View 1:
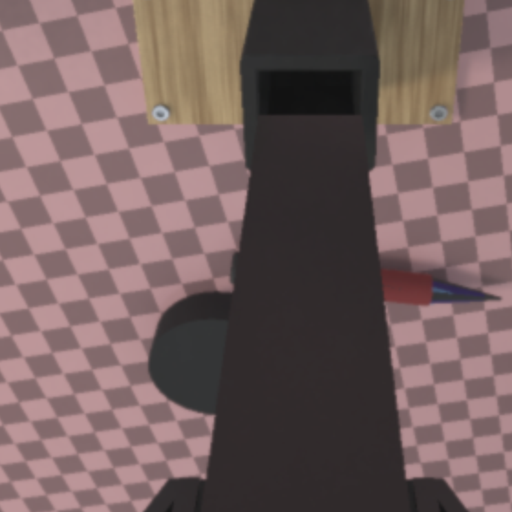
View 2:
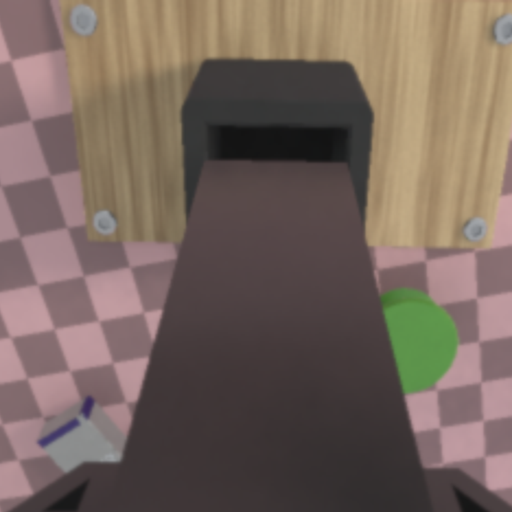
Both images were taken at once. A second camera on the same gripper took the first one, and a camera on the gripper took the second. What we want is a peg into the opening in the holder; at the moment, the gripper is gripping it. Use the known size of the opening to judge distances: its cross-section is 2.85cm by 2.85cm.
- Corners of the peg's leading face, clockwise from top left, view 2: (204, 160), (347, 162), (338, 300), (209, 297)
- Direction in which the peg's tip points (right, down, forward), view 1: [0.00, -0.45, 0.89]
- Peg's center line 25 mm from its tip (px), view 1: (309, 220)
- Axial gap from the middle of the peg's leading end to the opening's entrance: 21.3 mm
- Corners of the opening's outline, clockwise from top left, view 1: (258, 71), (361, 71), (358, 159), (261, 158)
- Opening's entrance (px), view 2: (276, 201)
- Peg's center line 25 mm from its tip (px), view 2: (274, 282)
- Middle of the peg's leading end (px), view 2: (274, 233)
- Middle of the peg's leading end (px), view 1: (310, 158)
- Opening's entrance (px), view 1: (310, 116)
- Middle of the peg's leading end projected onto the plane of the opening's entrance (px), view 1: (310, 117)
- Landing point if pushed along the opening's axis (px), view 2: (275, 200)
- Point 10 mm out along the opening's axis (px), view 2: (276, 215)
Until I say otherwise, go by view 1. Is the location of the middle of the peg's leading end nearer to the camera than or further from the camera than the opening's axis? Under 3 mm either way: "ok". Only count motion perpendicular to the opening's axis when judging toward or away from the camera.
ok
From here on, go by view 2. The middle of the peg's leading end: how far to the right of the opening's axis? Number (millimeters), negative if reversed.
-0.2
